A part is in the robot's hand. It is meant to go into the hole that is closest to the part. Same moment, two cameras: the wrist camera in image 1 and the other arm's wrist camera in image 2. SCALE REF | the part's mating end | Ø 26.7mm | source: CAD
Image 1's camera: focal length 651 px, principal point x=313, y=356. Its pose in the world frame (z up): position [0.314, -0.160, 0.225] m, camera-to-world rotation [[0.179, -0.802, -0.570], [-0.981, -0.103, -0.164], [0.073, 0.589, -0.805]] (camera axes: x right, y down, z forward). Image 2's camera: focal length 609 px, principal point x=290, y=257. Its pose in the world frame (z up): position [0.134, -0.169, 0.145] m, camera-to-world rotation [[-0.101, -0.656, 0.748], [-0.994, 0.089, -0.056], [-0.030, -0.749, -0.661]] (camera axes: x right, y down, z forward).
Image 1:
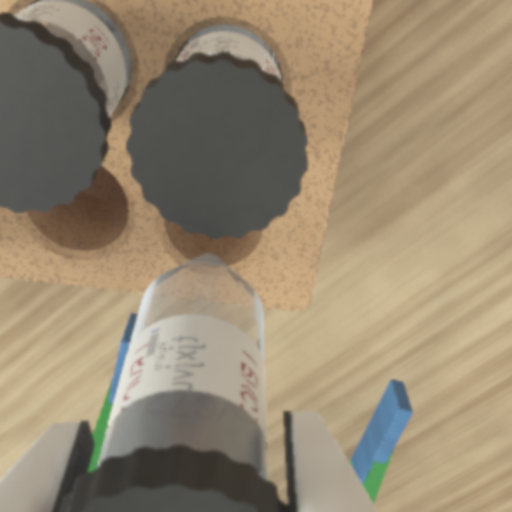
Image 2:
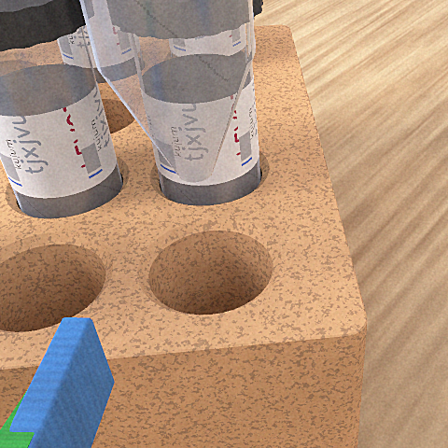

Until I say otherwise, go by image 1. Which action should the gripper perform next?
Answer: It's lined up and straight, so guide it straight in.
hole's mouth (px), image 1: x=213, y=226
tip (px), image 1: x=209, y=265
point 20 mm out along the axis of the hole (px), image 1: x=209, y=260
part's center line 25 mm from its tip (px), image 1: x=202, y=320
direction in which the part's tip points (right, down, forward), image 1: [-0.07, -0.59, 0.81]
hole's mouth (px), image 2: x=210, y=262
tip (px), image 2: x=195, y=172
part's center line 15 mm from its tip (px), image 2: x=184, y=101
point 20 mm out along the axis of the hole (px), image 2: x=198, y=187
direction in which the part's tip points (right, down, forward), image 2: [0.03, 0.75, 0.66]
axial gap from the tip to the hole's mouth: 23 mm
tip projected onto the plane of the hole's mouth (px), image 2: x=209, y=261
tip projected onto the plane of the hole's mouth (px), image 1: x=213, y=225
